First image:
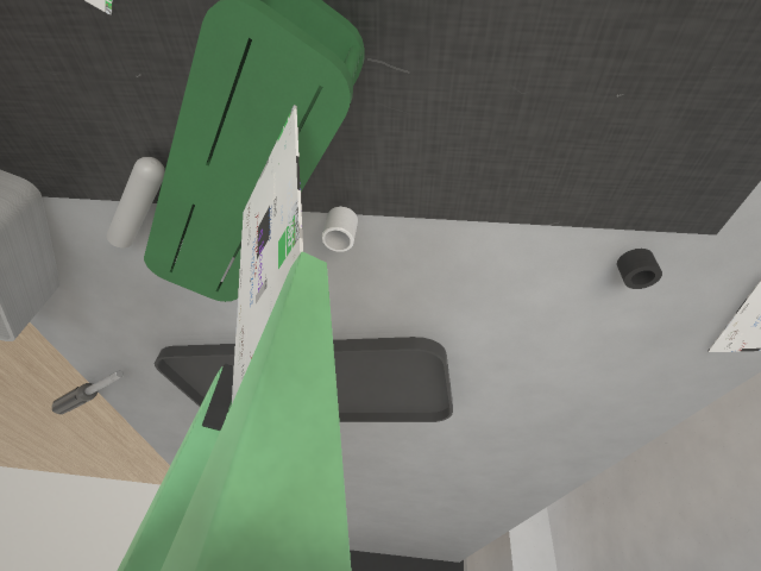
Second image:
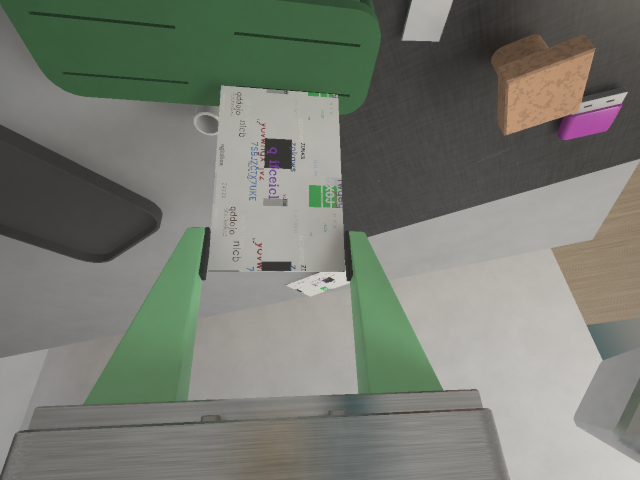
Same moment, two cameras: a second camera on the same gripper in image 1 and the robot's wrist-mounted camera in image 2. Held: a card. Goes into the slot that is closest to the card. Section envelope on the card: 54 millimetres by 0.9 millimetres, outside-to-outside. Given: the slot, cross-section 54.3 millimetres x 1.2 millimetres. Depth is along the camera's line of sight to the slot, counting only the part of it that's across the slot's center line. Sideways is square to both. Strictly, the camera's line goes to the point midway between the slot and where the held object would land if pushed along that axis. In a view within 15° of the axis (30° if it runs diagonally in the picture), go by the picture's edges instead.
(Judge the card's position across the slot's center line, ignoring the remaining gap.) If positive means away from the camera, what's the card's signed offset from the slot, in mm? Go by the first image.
+7 mm
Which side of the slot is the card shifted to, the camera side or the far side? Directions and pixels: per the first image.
The far side, 7 mm.
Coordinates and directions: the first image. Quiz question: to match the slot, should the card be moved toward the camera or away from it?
Toward it
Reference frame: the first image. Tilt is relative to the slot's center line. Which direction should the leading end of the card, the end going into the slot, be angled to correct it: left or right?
right
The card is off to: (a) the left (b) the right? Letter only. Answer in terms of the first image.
a
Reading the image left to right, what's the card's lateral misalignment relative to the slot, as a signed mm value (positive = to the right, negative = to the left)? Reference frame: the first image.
-5 mm
